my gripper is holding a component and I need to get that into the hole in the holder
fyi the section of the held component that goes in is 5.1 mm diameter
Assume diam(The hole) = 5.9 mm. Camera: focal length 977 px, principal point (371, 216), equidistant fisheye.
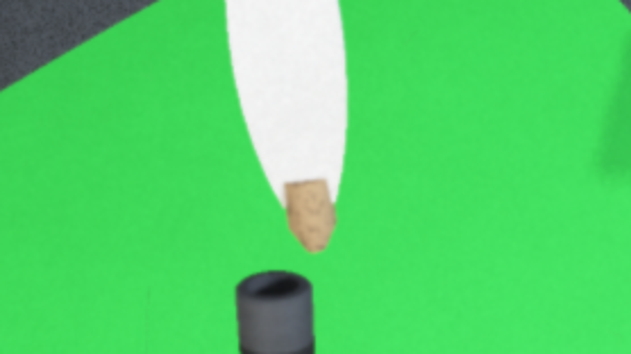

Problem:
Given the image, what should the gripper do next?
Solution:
Swing the component's tail end 6° right and 4° away from the camera, pivoting on its tip. Shift the component 4.8 mm left and 3.8 mm away from the camera. Then guide it straight in.
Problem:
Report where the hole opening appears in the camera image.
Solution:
(273, 284)
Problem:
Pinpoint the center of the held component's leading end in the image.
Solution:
(315, 247)
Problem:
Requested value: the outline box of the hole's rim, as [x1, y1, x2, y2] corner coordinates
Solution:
[247, 274, 299, 296]
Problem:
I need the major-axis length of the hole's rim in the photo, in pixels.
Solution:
53 px
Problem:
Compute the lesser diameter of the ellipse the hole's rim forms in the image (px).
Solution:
22 px
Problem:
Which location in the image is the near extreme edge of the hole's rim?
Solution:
(273, 296)
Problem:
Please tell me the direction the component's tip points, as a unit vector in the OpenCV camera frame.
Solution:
[0.10, 0.90, 0.43]
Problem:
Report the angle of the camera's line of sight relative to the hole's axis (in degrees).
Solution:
65°
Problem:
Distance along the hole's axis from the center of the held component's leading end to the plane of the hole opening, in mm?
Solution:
5.9 mm
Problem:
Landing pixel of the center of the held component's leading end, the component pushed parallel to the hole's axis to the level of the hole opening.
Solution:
(317, 297)
